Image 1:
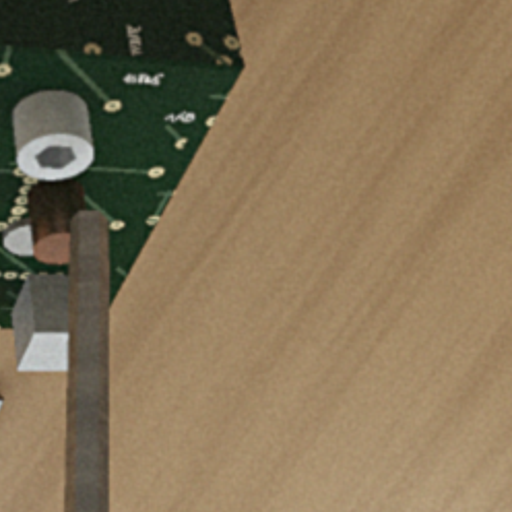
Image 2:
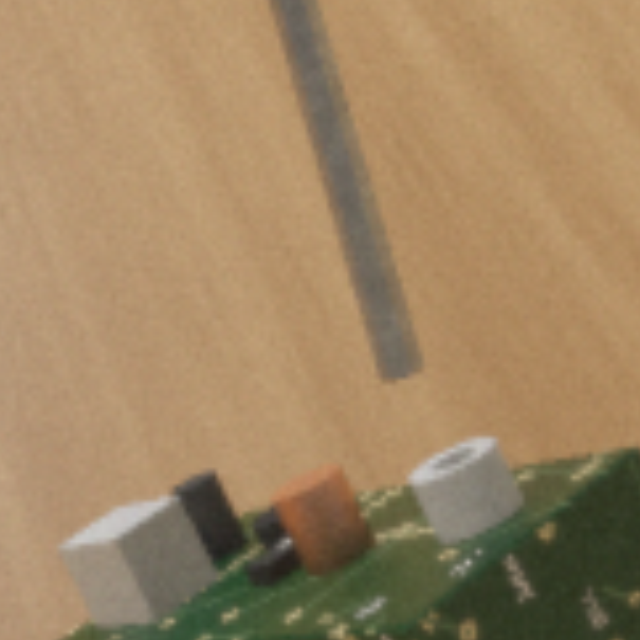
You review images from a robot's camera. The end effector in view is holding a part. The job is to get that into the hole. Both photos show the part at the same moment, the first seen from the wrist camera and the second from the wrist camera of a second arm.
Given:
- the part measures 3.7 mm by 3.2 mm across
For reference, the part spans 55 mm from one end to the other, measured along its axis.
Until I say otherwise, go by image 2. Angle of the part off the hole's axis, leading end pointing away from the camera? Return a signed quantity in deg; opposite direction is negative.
-1.8
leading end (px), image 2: [402, 375]
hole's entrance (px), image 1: [55, 157]
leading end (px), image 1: [89, 219]
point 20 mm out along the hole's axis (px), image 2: [342, 232]
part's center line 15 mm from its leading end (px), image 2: [348, 189]

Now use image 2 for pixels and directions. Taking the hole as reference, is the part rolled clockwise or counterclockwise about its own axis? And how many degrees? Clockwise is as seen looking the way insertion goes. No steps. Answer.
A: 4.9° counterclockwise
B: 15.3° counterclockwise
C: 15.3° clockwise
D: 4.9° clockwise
B
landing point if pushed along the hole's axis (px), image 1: [79, 149]

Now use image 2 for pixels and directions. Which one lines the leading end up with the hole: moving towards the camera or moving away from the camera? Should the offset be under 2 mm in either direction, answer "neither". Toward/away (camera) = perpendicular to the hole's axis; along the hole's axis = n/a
away
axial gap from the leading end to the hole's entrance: 8.2 mm
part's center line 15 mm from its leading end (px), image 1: [88, 352]
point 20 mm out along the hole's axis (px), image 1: [78, 336]
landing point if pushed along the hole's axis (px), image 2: [448, 469]
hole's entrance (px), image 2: [452, 459]

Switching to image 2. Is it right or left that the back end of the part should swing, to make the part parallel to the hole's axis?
left
